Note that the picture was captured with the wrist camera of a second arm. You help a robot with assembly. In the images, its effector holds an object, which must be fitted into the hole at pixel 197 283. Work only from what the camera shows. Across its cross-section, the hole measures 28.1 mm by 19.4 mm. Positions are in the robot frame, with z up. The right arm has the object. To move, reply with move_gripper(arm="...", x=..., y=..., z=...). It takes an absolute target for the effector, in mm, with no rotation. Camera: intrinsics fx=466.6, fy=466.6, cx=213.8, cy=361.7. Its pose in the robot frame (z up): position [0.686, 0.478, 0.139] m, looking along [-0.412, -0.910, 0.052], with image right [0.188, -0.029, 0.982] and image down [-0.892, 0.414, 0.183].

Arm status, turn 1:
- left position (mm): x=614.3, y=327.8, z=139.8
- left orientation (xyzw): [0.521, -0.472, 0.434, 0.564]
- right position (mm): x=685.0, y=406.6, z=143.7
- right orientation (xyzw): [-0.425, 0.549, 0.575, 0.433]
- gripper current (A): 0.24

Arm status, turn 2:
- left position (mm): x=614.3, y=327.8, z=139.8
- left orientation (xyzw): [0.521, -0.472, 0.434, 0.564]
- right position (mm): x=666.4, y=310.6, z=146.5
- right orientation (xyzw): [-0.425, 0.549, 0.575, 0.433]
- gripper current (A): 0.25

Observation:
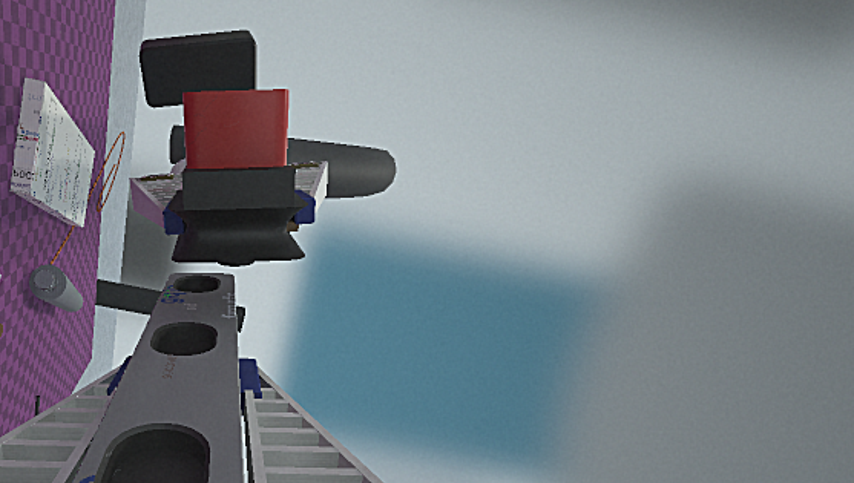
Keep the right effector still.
move_gripper(arm="right", x=666.4, y=310.6, z=146.5)
